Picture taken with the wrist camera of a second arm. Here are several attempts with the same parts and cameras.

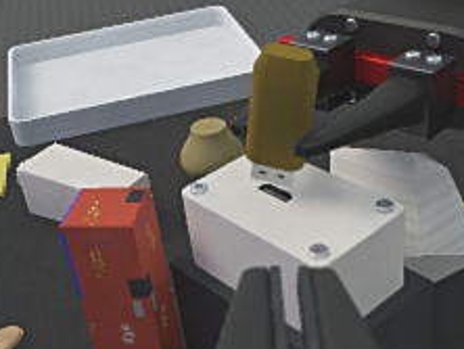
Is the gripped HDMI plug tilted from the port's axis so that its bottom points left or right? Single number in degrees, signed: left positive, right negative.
10
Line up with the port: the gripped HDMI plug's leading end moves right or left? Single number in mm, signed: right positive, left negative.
1
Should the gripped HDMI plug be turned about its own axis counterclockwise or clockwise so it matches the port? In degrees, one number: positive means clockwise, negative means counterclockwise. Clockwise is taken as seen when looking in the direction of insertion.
31
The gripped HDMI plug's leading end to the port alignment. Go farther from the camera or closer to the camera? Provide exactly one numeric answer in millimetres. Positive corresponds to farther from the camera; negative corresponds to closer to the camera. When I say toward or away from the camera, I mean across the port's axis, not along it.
1

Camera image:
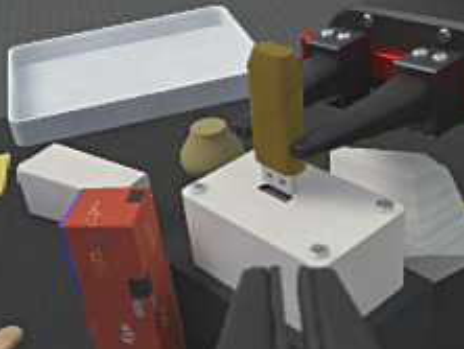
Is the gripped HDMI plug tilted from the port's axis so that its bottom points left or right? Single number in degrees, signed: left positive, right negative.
1
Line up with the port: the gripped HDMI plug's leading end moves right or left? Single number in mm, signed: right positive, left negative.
-2
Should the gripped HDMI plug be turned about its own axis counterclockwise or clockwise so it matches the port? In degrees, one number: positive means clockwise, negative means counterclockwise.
0
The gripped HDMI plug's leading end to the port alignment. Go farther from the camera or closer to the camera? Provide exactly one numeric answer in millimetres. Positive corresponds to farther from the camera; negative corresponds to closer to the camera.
-1

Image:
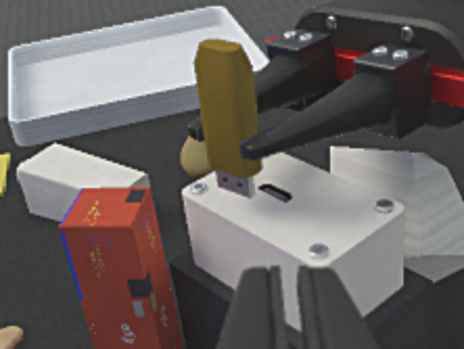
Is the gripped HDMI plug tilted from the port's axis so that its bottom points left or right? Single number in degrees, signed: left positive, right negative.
0
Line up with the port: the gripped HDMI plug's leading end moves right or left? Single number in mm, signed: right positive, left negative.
12
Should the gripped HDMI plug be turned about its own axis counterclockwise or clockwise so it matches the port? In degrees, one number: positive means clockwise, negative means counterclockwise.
8
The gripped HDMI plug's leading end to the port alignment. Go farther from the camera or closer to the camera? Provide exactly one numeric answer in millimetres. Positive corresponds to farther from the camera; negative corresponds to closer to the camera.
9
